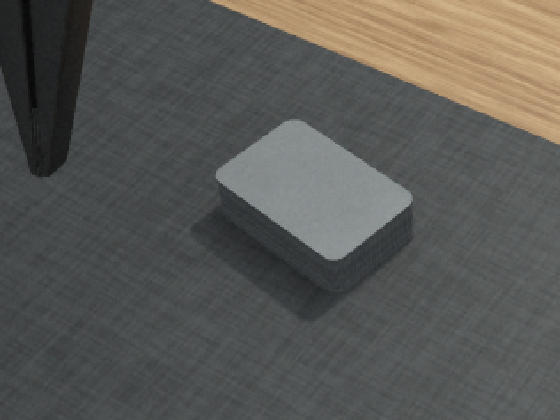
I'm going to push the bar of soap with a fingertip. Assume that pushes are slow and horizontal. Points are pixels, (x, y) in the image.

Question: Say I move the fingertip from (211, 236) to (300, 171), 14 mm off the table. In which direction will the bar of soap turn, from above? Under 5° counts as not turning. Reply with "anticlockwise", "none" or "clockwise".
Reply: clockwise
